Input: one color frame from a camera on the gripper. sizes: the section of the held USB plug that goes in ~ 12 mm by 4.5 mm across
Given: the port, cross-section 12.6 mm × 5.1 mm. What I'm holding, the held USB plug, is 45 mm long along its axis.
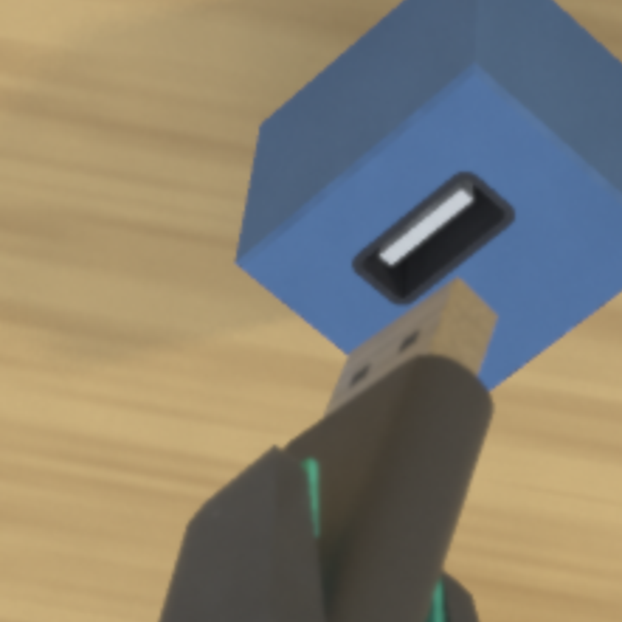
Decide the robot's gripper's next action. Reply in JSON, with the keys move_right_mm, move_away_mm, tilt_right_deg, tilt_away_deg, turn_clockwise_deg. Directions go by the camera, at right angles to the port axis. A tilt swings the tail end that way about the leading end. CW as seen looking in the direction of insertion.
{"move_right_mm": 0.3, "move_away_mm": 6.0, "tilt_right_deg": 10, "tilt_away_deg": 0, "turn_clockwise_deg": 0}

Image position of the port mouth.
[433, 239]

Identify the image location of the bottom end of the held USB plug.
[423, 334]

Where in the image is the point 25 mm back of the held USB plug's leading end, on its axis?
[340, 550]

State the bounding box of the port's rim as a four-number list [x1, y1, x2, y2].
[358, 176, 509, 300]

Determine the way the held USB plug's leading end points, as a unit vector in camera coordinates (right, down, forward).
[0.25, -0.51, 0.83]

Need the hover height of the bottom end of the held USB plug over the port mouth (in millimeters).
21.4 mm

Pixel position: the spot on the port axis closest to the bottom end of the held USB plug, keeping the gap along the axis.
[422, 397]

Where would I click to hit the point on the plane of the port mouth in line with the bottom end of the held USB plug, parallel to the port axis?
[433, 179]

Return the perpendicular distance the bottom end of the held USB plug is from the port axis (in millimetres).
6.0 mm
